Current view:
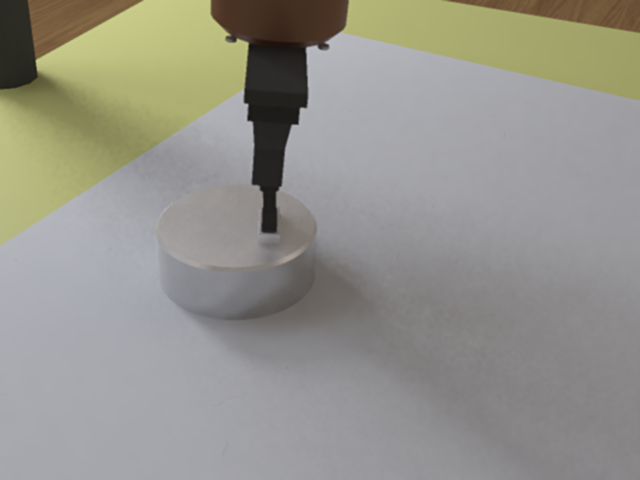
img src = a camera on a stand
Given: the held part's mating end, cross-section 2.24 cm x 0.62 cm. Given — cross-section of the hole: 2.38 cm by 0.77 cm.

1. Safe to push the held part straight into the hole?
Yes. It's lined up and straight, so slide it straight in.
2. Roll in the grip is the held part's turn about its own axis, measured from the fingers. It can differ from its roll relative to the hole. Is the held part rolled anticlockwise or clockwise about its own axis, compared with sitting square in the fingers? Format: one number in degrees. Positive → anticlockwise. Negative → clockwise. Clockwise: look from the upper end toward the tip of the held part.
0.0
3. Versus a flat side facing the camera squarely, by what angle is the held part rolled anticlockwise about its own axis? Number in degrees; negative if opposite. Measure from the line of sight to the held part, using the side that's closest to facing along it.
-1.0
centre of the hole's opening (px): (269, 219)
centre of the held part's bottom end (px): (269, 218)
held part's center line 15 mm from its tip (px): (269, 191)
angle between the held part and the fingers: 4.1°
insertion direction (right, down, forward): [-0.02, 0.83, 0.55]
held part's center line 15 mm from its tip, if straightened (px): (269, 191)
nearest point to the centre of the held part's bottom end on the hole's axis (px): (269, 218)
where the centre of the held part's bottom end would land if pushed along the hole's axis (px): (269, 219)
